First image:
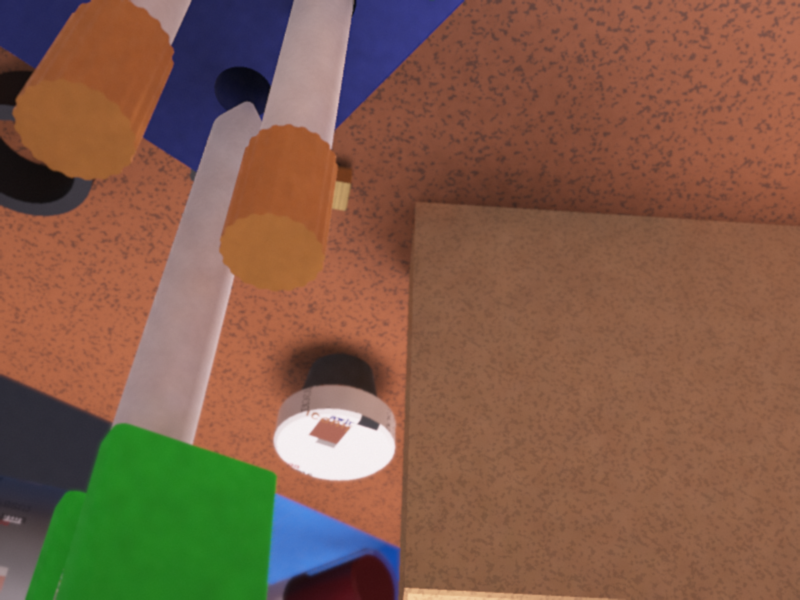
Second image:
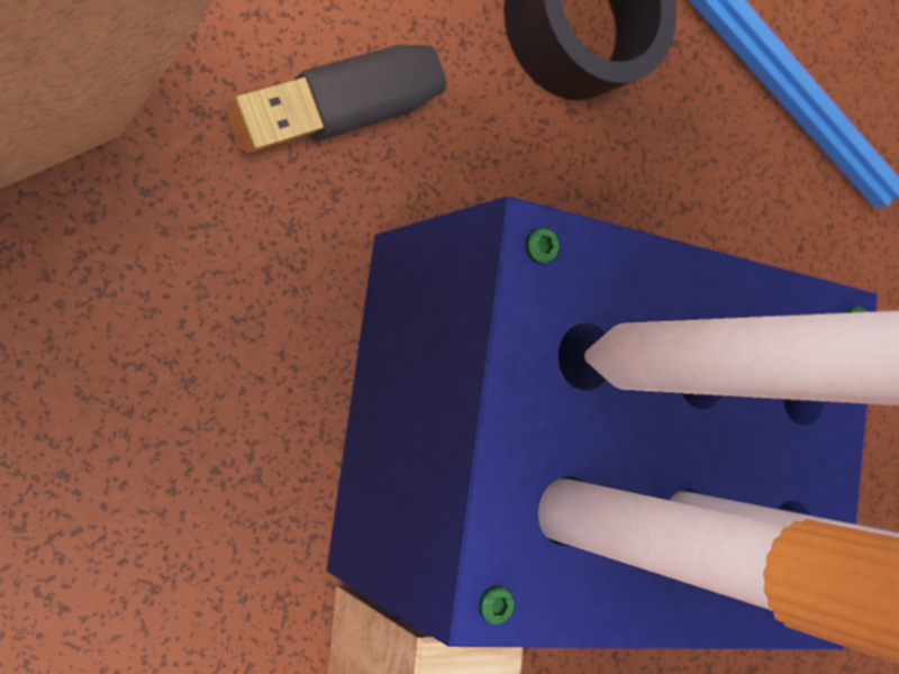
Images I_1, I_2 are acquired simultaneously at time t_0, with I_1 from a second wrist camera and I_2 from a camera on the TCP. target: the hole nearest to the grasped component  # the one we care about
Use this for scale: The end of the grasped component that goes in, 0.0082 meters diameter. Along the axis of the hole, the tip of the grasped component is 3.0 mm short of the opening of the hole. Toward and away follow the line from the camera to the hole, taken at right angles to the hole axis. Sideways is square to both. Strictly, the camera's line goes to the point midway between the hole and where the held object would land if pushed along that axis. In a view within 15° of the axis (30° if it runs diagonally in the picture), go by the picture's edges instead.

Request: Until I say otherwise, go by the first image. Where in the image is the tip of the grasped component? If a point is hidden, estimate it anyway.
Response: (247, 107)
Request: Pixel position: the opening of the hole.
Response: (243, 92)
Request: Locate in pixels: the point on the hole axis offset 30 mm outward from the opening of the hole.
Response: (205, 216)
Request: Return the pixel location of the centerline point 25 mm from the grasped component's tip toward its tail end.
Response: (217, 211)
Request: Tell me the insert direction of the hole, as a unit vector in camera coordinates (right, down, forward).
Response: [0.03, -0.71, 0.70]
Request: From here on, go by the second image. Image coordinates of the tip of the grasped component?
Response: (591, 356)
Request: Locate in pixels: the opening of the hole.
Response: (586, 356)
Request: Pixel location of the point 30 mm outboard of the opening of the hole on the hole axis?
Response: (753, 357)
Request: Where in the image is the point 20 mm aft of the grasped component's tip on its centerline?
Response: (697, 356)
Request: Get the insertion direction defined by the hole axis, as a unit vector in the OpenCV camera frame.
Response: [-0.46, 0.02, 0.89]
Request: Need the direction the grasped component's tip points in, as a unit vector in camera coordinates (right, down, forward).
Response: [-0.46, 0.02, 0.89]
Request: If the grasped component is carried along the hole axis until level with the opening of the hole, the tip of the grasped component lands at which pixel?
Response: (578, 356)
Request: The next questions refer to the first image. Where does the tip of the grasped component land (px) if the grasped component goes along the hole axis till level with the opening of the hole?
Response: (250, 97)
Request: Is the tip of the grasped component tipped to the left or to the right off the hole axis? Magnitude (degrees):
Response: 0.0°
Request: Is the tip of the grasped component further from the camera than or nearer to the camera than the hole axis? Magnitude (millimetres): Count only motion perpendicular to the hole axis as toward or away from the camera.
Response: 0.3 mm further
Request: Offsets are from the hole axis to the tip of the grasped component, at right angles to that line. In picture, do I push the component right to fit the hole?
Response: No
